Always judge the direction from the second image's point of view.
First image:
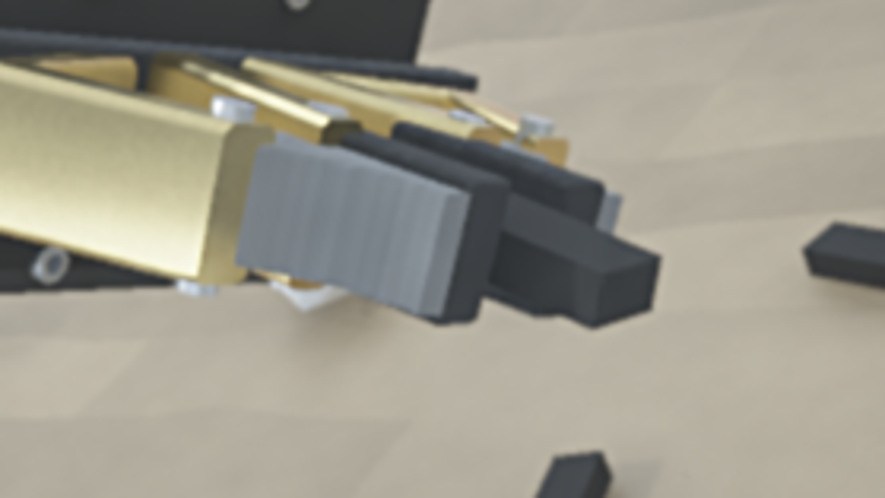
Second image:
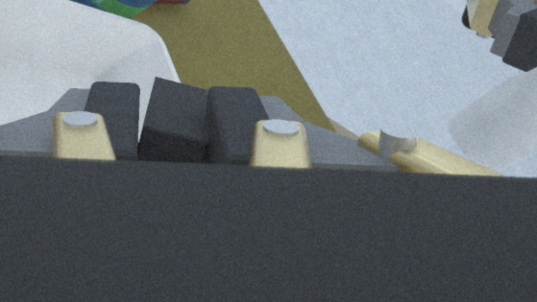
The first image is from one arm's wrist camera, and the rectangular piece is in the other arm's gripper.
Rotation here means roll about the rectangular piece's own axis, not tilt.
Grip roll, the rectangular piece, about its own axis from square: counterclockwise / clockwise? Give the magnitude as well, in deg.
Clockwise, 12 deg
